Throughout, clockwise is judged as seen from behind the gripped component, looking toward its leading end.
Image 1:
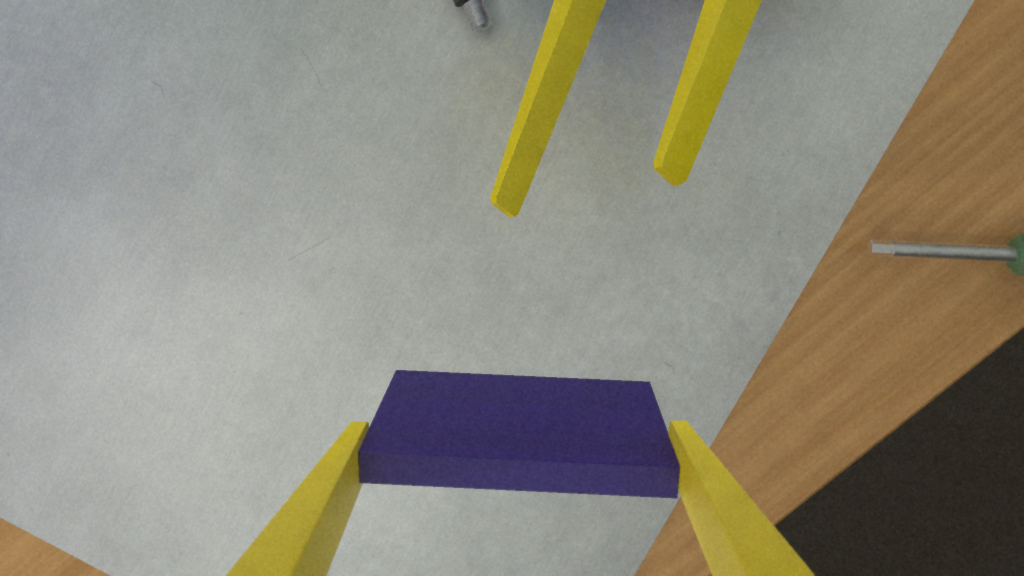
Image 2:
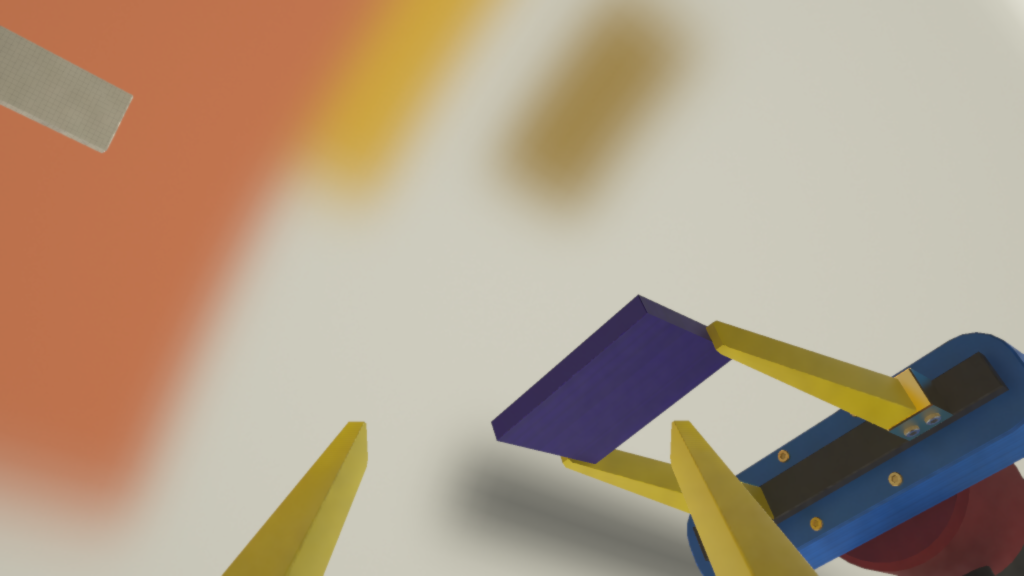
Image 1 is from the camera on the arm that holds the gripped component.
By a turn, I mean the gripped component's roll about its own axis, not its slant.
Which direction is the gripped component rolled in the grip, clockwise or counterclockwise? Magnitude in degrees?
clockwise, 3°
